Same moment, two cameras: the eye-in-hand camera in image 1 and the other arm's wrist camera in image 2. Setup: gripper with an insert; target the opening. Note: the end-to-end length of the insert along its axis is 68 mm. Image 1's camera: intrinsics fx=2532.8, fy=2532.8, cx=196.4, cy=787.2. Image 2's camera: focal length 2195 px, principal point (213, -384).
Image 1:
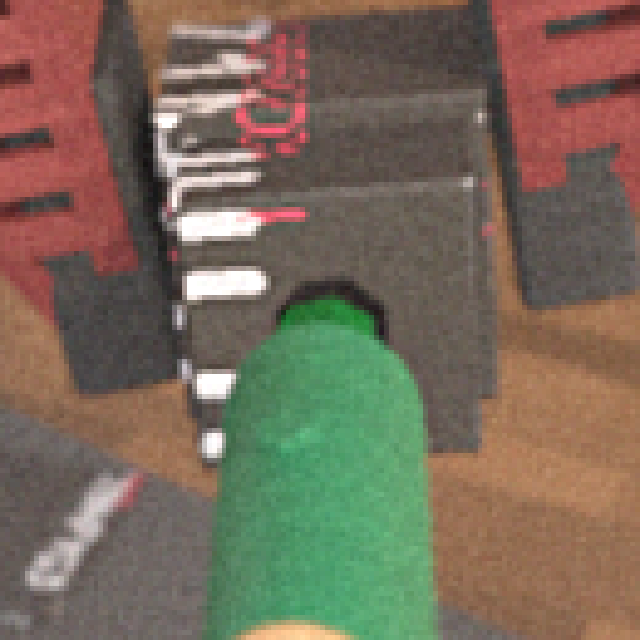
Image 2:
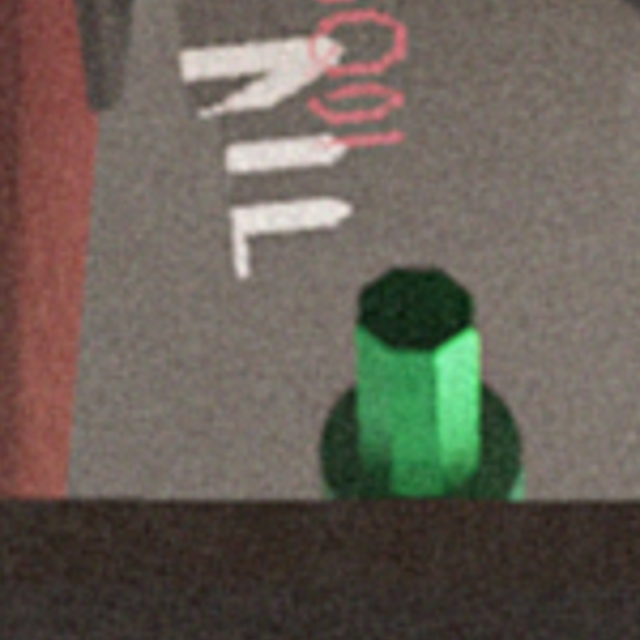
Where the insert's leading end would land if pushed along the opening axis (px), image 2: (409, 171)
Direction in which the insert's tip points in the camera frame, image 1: [0.05, -0.55, 0.84]
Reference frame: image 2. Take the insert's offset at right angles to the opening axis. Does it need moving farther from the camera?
Yes.
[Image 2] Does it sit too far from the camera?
No.
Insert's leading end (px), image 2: (415, 308)
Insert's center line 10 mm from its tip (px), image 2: (420, 452)
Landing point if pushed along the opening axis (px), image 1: (326, 287)
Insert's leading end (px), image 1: (325, 348)
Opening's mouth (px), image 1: (331, 332)
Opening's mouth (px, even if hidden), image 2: (402, 131)
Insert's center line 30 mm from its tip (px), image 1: (320, 618)
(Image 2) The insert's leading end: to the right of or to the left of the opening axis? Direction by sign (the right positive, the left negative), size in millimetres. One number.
0.3
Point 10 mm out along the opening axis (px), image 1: (330, 405)
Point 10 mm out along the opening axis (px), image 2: (409, 285)
